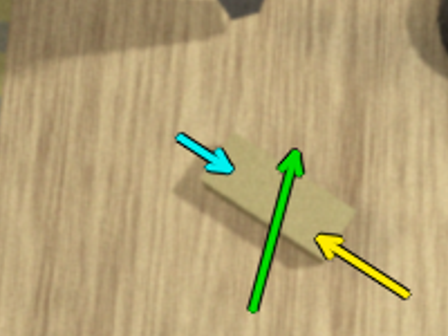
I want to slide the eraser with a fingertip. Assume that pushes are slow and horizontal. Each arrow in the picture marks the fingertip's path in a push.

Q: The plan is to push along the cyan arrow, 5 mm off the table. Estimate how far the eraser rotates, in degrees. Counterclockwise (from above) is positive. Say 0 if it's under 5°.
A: 0
